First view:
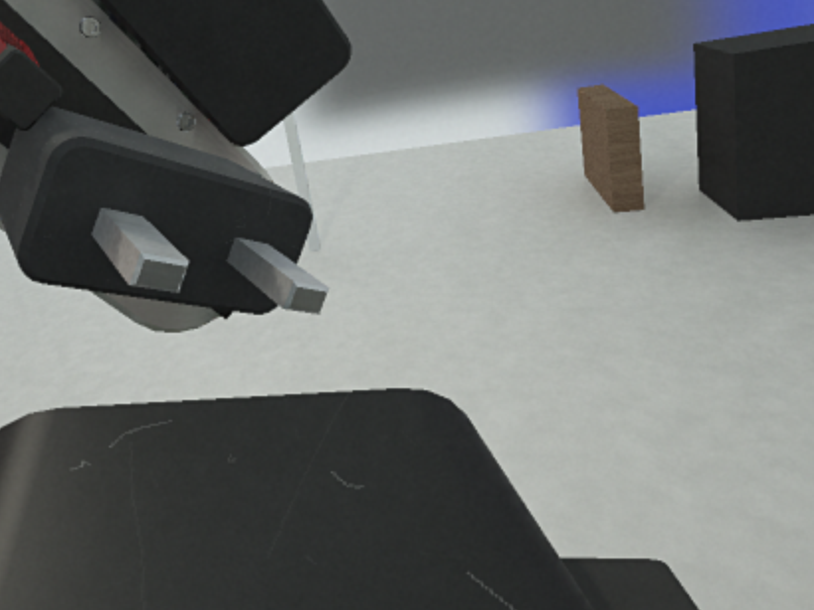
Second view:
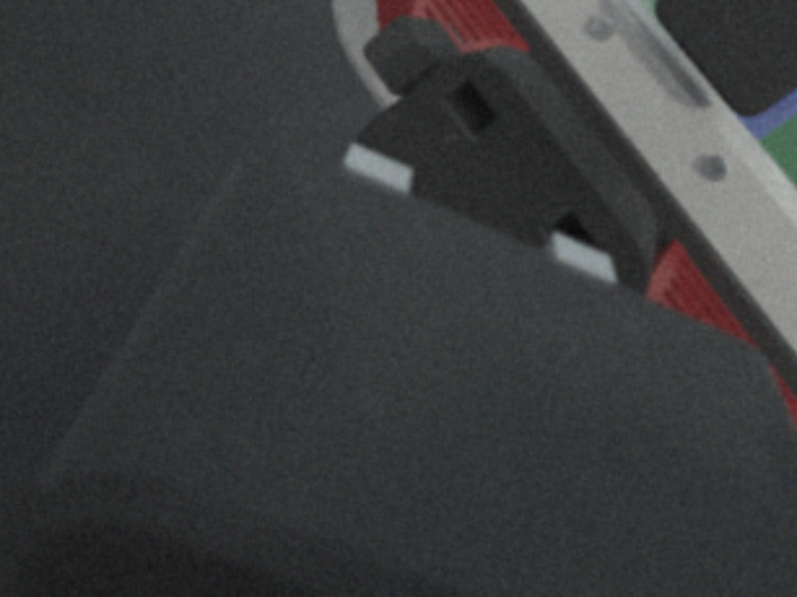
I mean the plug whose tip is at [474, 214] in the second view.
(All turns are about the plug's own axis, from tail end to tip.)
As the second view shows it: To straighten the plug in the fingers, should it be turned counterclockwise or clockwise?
counterclockwise
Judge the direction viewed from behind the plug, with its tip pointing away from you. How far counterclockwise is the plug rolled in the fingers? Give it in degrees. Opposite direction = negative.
-24.7
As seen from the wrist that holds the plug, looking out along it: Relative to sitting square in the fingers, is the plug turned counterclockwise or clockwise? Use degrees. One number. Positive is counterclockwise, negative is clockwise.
-24.7
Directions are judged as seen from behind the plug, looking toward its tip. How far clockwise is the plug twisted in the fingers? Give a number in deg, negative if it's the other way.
24.7
